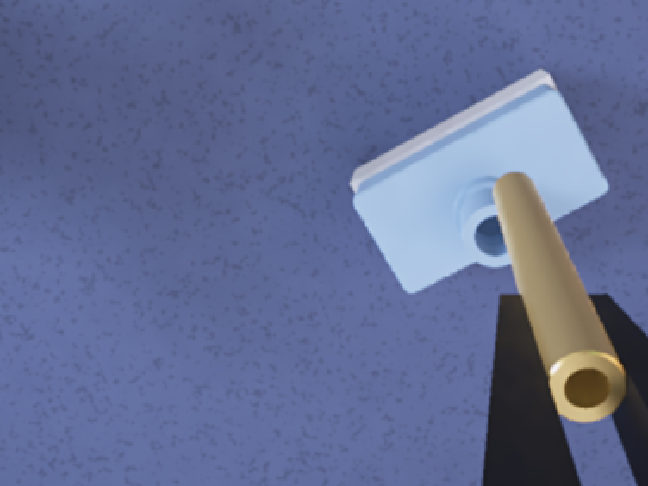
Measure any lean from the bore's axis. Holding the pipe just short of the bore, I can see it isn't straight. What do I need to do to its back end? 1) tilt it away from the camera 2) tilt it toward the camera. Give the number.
2

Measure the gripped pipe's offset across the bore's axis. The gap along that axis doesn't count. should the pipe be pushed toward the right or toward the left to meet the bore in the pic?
toward the left

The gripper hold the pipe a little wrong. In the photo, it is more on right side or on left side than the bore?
Right side

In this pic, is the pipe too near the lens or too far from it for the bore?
Too near
